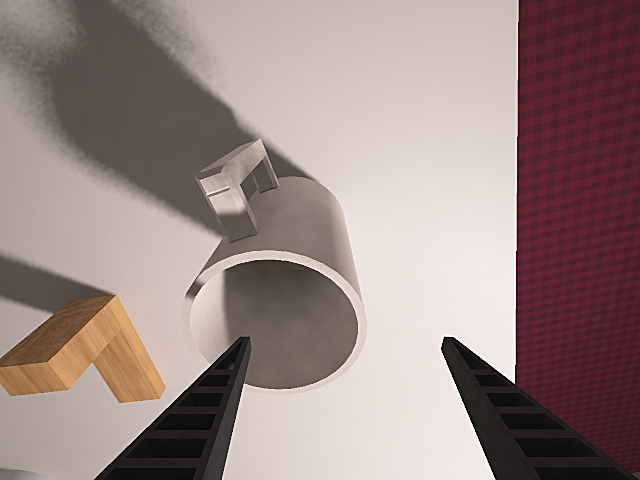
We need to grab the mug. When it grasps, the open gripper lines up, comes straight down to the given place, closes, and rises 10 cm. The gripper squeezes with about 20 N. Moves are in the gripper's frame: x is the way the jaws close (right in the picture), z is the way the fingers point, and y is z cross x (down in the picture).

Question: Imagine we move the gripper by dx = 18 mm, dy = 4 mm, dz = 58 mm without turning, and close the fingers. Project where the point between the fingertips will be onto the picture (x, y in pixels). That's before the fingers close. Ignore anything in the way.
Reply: (371, 267)

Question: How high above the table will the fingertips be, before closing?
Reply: 59 mm

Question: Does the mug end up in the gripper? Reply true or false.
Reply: true

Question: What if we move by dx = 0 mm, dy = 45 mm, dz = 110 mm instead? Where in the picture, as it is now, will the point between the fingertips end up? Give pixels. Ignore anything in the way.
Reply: (331, 279)

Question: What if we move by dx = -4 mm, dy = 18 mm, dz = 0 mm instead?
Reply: (333, 379)
